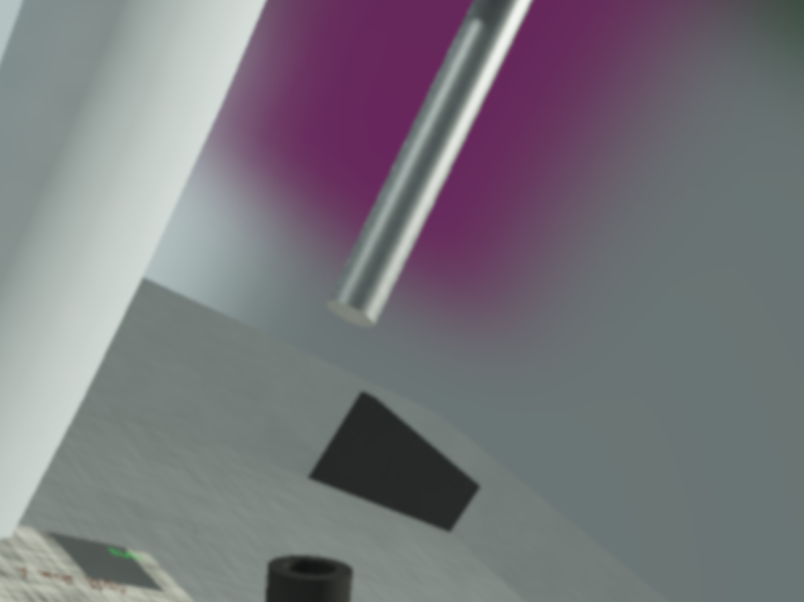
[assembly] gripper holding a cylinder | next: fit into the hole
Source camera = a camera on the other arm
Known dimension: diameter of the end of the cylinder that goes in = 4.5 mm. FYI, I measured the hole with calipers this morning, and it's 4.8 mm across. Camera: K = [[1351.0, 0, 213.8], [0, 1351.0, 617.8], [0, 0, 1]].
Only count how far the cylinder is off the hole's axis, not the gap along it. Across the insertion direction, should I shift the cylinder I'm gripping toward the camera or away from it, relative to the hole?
I should shift it toward the camera.
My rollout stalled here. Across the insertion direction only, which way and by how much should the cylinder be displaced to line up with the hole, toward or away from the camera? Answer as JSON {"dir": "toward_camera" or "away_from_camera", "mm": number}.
{"dir": "toward_camera", "mm": 2.6}
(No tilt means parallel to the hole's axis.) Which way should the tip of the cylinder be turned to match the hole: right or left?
Right
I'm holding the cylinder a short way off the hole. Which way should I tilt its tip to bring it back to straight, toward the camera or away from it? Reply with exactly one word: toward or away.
away
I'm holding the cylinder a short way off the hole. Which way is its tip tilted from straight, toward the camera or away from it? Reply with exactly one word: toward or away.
toward
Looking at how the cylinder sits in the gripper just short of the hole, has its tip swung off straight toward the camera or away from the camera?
Its tip has swung 22° toward the camera.
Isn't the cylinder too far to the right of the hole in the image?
Yes
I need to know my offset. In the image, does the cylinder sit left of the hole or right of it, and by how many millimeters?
Right of it, 1.6 mm
